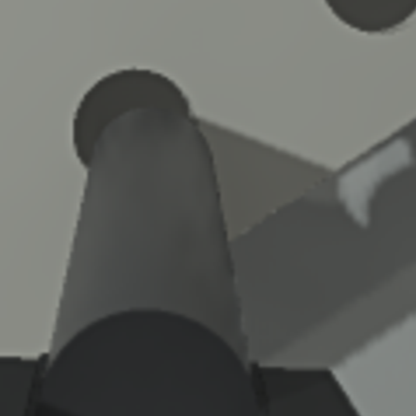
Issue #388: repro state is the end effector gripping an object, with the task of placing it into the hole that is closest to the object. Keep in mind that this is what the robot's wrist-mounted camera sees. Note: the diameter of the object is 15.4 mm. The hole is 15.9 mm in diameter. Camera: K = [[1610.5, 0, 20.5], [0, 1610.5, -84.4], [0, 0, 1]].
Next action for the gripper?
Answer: Tilt the object's tail end 6° right and 3° up in the image, pivoting on its tip. Shift the object 1.8 mm left and 4.3 mm up in the image. Then guide it straight in.
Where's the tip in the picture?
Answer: (151, 168)
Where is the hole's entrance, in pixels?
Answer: (135, 131)
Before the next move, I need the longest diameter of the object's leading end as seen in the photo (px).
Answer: 124
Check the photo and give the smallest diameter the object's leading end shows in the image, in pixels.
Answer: 121
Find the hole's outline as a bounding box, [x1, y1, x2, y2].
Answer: [73, 69, 197, 194]
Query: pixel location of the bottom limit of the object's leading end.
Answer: (152, 229)
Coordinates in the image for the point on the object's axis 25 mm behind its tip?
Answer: (151, 212)
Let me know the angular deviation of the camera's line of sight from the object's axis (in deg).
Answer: 11
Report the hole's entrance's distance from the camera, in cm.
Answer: 20.6 cm
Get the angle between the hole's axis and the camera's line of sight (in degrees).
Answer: 9
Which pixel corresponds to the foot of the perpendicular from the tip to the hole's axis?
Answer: (137, 134)
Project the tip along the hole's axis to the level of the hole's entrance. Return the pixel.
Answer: (149, 165)
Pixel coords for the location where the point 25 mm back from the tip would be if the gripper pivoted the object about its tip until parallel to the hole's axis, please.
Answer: (176, 200)
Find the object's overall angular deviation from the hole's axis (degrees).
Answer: 7
